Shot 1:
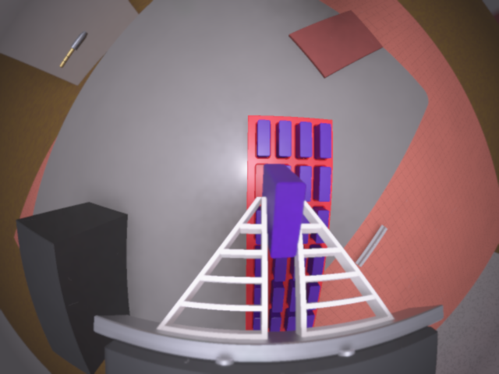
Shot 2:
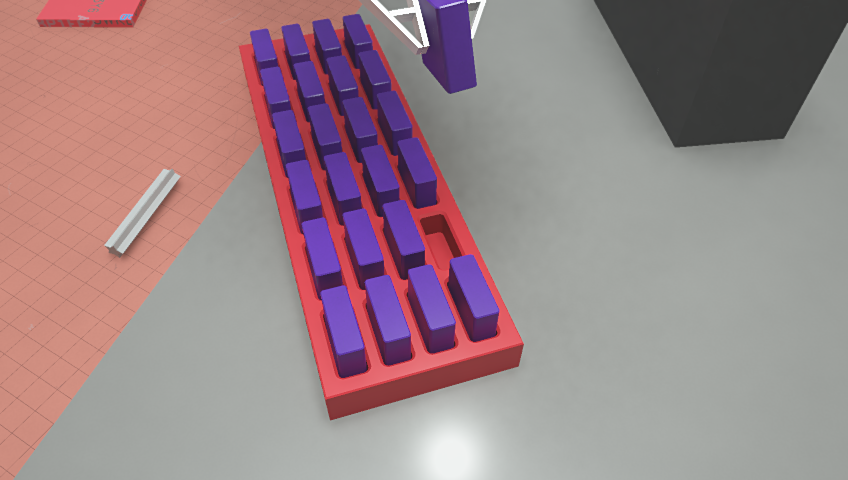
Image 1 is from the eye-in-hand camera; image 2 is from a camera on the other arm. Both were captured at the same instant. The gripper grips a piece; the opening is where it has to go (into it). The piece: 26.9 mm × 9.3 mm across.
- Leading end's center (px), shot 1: (272, 194)
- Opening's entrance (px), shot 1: (262, 182)
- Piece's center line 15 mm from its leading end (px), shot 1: (280, 209)
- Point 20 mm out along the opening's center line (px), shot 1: (263, 184)
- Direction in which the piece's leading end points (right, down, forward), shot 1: [-0.08, -0.32, 0.94]
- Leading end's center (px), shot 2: (448, 74)
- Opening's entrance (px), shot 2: (442, 239)
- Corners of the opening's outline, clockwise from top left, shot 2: (418, 217), (443, 211), (466, 262), (440, 269)
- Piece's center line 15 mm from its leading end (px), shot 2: (442, 26)
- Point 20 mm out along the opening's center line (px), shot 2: (443, 204)
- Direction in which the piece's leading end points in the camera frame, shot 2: [0.15, 0.78, 0.61]
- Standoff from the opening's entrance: 78 mm
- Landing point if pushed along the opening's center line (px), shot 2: (441, 238)
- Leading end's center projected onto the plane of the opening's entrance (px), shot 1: (262, 182)
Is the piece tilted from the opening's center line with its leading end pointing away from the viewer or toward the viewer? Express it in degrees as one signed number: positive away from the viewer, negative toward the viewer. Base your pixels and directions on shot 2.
-11
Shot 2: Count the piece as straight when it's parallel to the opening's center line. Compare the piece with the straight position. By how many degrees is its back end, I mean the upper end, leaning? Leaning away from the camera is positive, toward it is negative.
+11°
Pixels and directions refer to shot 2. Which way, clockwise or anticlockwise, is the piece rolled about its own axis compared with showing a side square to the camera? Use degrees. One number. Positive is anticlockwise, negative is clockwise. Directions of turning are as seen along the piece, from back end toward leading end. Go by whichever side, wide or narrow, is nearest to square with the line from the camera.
15
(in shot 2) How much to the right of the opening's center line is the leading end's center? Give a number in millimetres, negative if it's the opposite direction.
0
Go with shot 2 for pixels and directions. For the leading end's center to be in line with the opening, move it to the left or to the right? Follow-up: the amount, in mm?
0 mm
